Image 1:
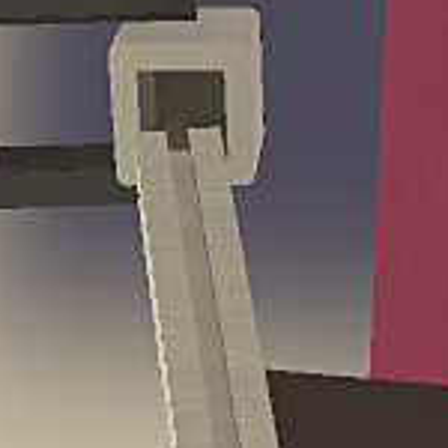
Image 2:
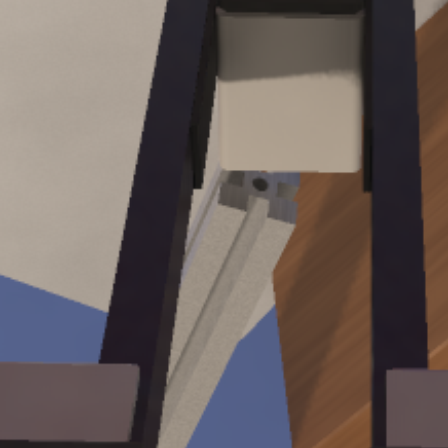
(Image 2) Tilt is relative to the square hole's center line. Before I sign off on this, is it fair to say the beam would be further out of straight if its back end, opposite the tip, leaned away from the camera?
Yes
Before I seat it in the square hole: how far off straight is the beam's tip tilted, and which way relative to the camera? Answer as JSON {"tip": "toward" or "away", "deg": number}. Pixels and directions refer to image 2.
{"tip": "toward", "deg": 10}
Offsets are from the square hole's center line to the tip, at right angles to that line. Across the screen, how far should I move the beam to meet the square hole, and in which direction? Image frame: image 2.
4.0 mm to the right
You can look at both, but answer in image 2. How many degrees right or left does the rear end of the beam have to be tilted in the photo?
18° right.
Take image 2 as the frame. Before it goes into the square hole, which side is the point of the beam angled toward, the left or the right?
It's angled toward the right.
